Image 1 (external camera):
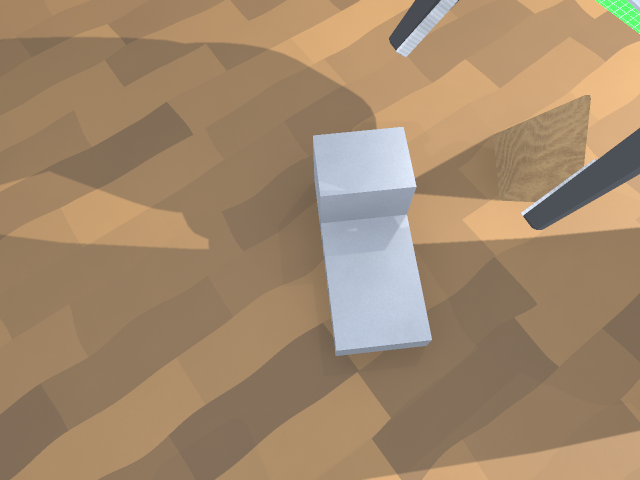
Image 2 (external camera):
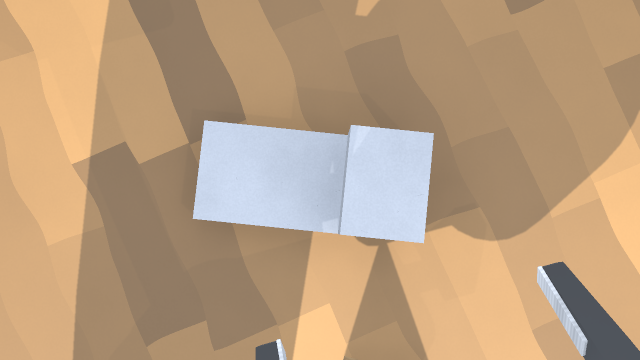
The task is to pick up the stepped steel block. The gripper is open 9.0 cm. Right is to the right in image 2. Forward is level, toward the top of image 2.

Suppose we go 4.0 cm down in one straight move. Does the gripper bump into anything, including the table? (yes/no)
yes
